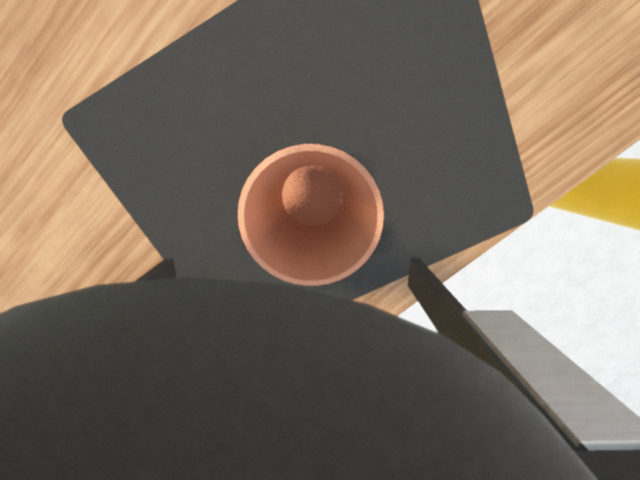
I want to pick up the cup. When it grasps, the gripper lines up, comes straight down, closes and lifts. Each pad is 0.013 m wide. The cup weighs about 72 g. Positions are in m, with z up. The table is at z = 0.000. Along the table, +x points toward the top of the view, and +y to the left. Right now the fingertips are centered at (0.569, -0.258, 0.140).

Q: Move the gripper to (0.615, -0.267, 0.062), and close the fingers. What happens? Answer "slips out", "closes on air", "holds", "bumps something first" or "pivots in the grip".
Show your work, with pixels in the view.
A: Open fingertips: (237, 153) and (392, 153)
Their height above the table: 0.062 m
Way in: clear.
The fingers overlap it by 0.026 m from their tips.
They meet a corner or a slope.
That's too steep for friction to hold.
Answer: slips out

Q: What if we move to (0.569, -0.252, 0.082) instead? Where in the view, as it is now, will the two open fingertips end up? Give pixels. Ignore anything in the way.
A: (212, 232) and (370, 231)

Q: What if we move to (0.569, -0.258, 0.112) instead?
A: (201, 249) and (391, 248)

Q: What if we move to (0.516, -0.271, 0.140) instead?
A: (221, 371) and (424, 369)
